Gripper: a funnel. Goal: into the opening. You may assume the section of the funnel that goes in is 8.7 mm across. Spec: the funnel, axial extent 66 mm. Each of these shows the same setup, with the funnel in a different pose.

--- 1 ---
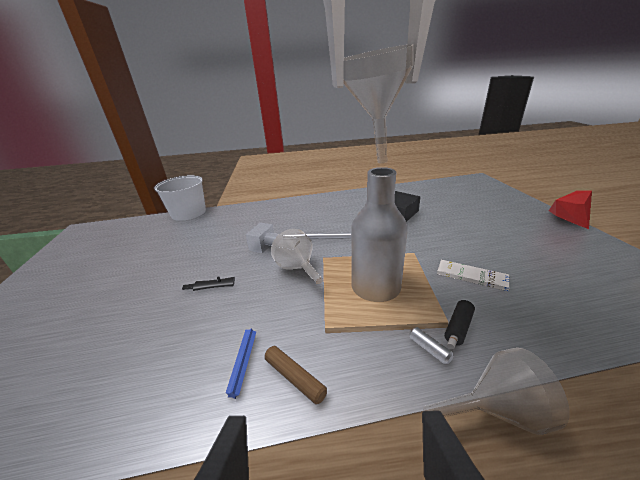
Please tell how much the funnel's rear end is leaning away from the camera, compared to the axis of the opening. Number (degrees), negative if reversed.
-3.9

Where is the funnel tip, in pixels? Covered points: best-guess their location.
(382, 161)

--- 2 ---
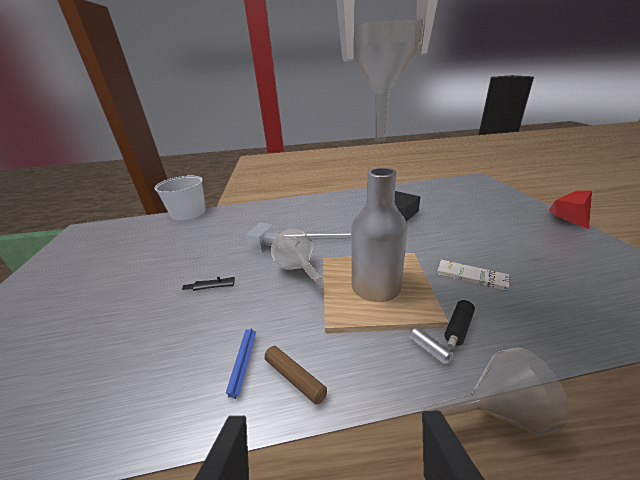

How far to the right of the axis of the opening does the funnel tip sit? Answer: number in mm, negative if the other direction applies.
-2.5

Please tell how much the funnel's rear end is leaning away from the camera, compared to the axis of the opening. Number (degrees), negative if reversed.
0.0

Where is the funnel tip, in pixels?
(379, 140)

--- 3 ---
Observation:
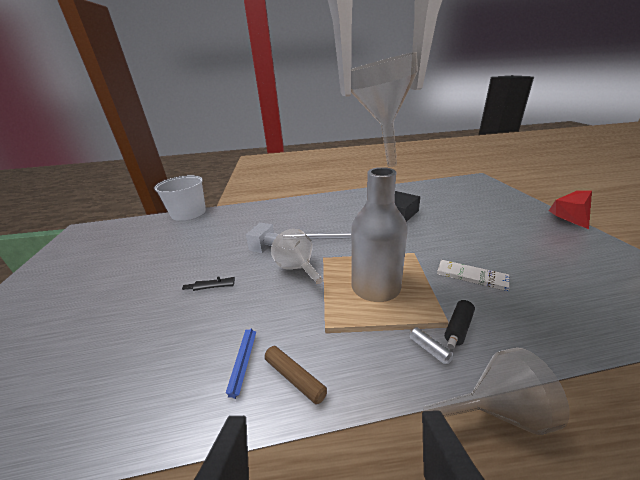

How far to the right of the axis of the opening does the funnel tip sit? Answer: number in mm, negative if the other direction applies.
+7.2

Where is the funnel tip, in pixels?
(392, 165)
